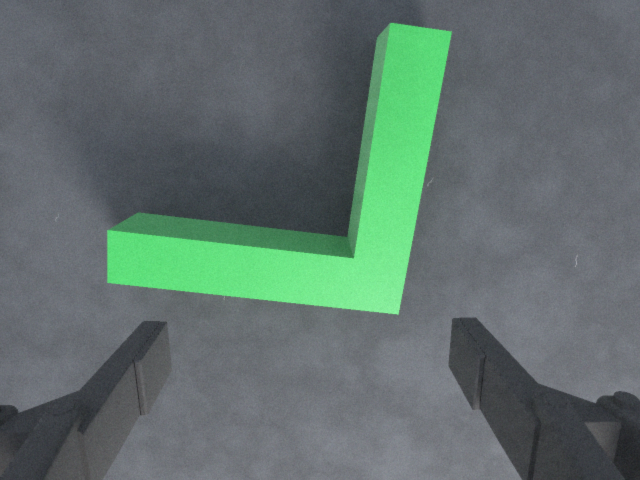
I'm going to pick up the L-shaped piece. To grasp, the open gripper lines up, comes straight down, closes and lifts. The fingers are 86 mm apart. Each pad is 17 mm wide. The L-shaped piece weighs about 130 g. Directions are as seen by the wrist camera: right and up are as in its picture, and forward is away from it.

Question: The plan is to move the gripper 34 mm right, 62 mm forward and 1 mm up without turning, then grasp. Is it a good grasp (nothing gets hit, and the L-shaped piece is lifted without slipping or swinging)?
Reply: No.

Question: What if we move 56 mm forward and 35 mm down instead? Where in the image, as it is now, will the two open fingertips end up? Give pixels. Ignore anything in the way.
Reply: [213, 398] and [412, 394]

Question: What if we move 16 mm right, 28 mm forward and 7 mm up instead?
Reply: [240, 307] and [472, 304]

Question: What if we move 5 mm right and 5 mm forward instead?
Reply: [191, 342] and [461, 338]

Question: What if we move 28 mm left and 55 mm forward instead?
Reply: [147, 315] and [348, 313]
